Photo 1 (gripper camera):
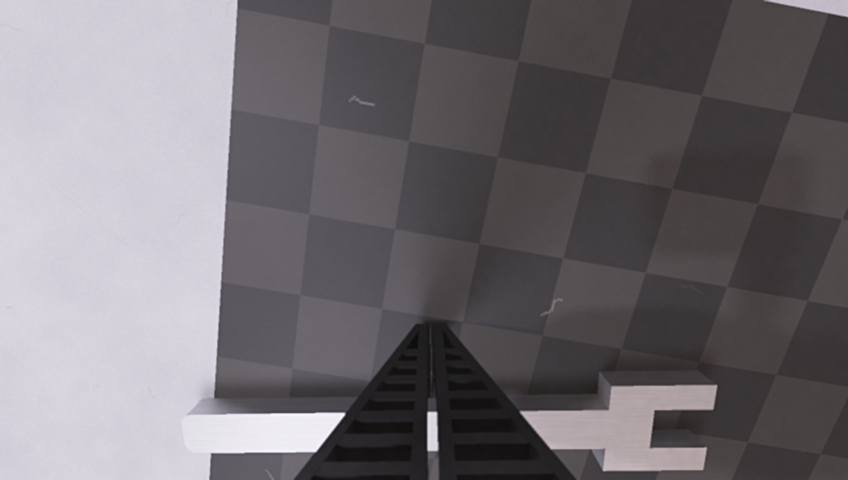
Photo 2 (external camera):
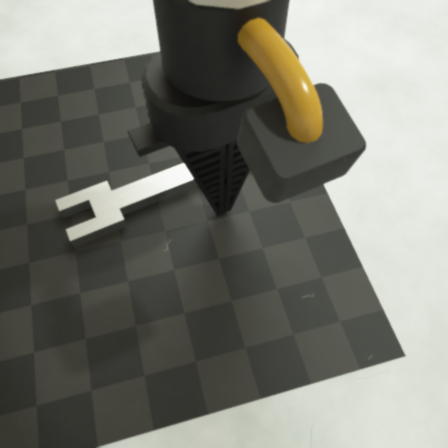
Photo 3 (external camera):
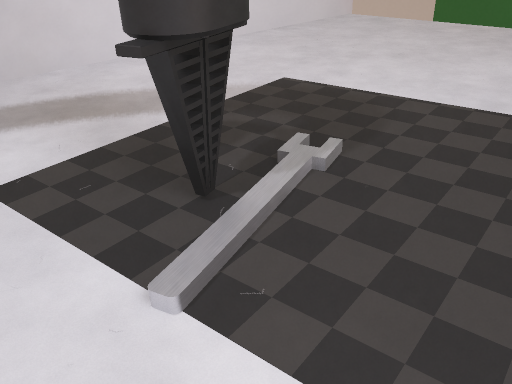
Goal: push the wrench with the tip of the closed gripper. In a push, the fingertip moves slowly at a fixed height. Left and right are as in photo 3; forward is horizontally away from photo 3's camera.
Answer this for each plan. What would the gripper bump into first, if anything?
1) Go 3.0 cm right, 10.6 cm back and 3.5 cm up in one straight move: Nothing
